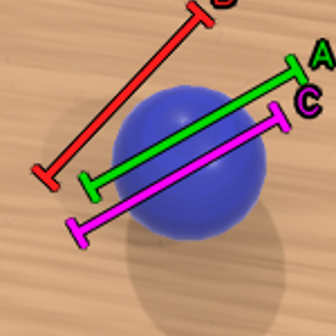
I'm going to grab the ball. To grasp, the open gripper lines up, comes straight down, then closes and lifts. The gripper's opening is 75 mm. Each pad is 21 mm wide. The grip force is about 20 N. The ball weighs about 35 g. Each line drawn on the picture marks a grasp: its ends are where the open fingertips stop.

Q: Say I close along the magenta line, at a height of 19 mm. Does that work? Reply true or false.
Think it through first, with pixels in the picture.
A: Open fingertips: (77, 233) and (279, 117)
Way in: clear.
The fingers overlap it by 30 mm from their tips.
Width at the pads: 47 mm
Once gripped, the pads press on it head-on.
Weight: about 35 g
Center of mass: (188, 163), 1 mm horizontally from the middle of where it's gripped
The pads can hold that.
Answer: true
